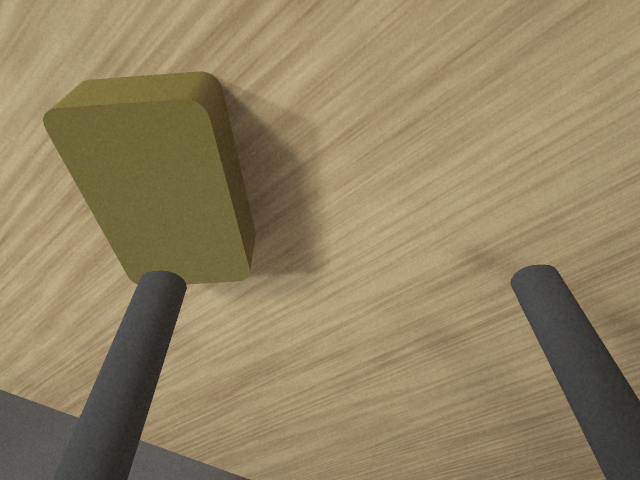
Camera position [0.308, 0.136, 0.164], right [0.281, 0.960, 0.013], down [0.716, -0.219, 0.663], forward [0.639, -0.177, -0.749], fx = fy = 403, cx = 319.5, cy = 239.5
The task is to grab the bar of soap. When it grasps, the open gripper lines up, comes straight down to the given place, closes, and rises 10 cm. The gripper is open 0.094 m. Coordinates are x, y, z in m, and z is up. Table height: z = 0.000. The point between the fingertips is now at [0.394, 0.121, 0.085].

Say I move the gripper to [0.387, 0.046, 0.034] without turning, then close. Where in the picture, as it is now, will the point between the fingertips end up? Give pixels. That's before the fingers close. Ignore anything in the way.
[156, 213]

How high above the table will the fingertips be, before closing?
0.034 m

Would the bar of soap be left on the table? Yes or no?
Yes

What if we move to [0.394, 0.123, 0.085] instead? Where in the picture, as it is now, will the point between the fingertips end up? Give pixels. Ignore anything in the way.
[355, 279]

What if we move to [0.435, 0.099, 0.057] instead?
[316, 306]
